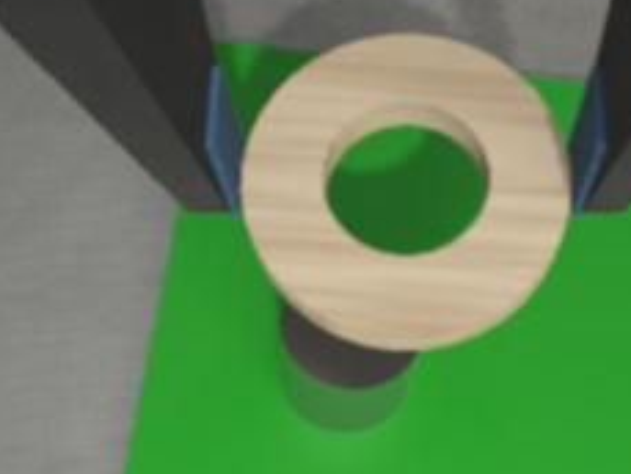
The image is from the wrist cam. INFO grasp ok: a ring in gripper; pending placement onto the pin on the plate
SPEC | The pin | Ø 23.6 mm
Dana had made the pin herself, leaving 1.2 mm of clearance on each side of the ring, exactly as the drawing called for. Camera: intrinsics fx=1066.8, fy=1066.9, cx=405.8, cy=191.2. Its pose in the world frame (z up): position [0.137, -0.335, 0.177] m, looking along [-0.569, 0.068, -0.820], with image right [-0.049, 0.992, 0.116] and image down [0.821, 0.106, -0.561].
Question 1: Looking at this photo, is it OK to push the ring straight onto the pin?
Not yet. Tilt the ring's top 5 degrees right and 12 degrees away from the camera, pivoting on its bottom. Shift the ring 4.8 mm left and 16.6 mm towards the camera. Then slide it straight on.

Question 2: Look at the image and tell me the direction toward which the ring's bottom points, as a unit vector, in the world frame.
[-0.20, 0.10, -0.97]

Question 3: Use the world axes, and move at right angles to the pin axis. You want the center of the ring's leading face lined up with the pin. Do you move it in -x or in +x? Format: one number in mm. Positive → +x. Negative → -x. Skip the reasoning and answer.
16.0

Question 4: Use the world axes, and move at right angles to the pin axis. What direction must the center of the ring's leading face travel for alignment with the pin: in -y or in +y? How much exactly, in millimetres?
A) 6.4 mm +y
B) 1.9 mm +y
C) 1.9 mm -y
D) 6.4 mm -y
D

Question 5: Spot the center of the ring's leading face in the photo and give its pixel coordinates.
[406, 196]

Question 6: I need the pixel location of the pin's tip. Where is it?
[352, 322]

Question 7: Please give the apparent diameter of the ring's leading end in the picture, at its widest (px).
314 px

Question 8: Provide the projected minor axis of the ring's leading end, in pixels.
289 px

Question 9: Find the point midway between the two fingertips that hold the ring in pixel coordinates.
[406, 181]

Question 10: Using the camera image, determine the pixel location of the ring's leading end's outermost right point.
[562, 221]

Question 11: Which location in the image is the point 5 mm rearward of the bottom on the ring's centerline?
[406, 184]

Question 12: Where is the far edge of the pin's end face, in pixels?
[364, 261]

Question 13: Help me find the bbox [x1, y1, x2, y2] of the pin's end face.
[280, 260, 423, 389]

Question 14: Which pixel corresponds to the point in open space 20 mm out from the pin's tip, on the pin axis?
[362, 260]

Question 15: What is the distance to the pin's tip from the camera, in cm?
17.6 cm

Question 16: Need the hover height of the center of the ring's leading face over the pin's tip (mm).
14.3 mm

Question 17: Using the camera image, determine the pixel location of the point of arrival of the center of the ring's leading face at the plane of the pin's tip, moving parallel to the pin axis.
[396, 243]
